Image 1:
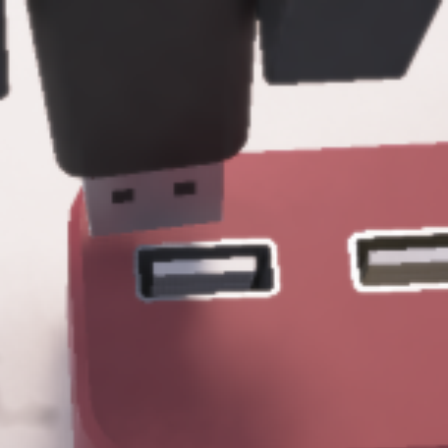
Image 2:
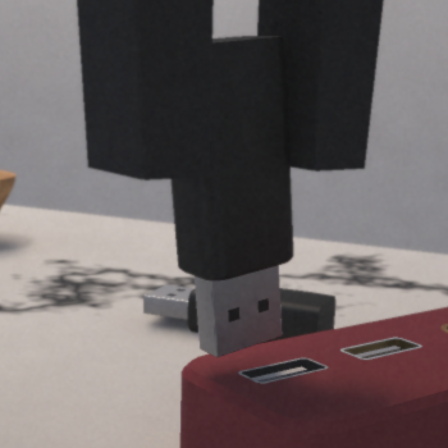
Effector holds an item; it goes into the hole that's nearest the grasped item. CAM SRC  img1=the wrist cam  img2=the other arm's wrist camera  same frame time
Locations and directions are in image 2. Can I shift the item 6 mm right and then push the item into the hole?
Not yet. Swing the item's upper end 5 degrees right and 4 degrees away from the camera, pivoting on its leading end. Then make that move, and guide it straight in.

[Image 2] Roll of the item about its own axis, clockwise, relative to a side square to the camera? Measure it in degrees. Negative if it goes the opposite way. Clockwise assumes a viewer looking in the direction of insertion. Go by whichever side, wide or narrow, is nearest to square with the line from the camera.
-36
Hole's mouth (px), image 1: (206, 270)
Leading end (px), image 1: (154, 208)
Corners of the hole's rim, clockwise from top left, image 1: (137, 249), (270, 242), (275, 291), (140, 298)
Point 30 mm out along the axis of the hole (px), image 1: (261, 22)
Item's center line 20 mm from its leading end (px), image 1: (144, 46)
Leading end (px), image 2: (241, 343)
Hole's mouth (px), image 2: (283, 370)
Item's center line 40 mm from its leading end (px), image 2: (224, 61)
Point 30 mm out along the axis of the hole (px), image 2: (294, 165)
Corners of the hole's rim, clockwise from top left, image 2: (239, 372), (304, 358), (327, 367), (260, 383)
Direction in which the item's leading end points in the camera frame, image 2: [0.05, 0.95, 0.32]
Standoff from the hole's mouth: 4 mm
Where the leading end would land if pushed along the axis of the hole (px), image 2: (240, 368)
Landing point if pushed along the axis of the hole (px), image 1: (151, 233)

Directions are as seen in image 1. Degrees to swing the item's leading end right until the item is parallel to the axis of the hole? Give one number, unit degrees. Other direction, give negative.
-7
